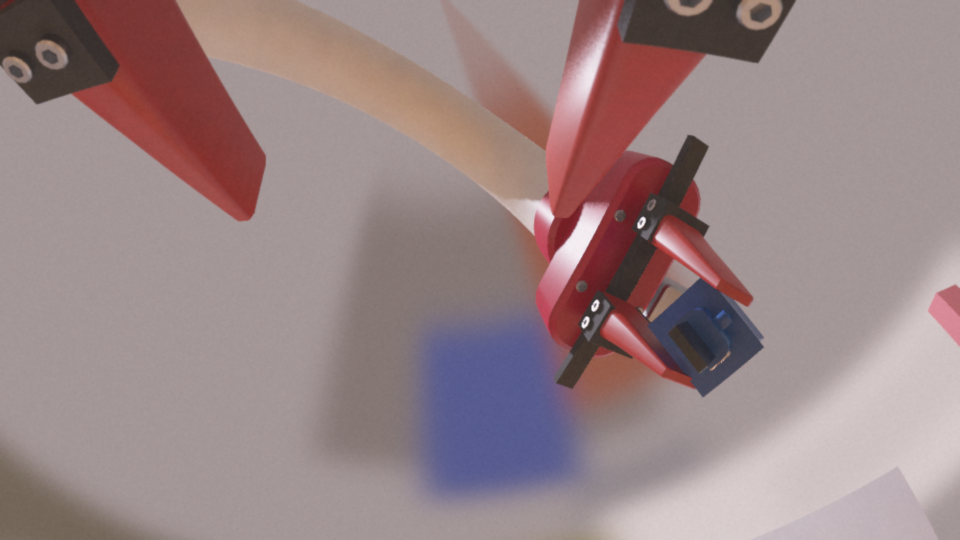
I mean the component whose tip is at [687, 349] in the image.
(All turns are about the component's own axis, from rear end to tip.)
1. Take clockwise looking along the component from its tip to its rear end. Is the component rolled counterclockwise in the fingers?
no
